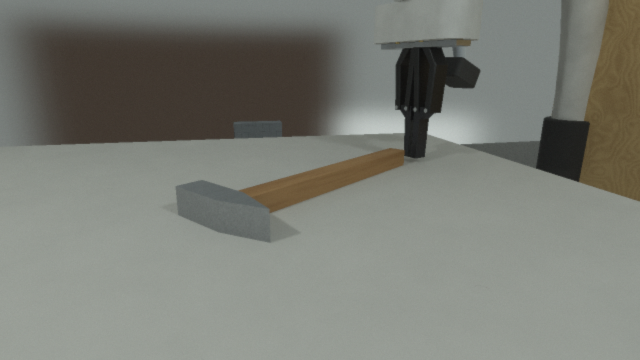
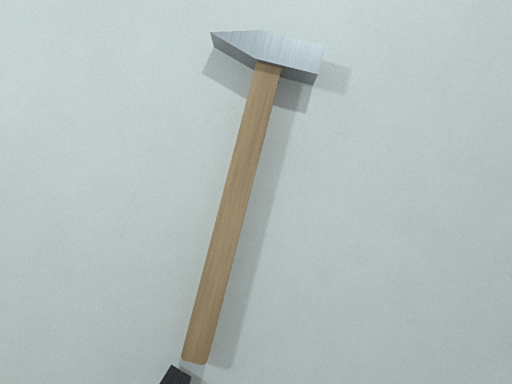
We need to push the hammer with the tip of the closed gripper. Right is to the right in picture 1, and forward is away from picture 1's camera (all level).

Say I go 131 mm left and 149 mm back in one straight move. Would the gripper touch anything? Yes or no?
Yes
